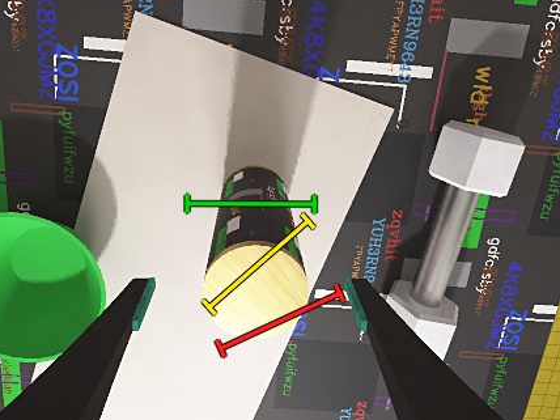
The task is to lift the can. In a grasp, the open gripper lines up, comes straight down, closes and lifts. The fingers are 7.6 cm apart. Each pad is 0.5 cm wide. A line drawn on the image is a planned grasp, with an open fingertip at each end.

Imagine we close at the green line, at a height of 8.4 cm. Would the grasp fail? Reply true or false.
true
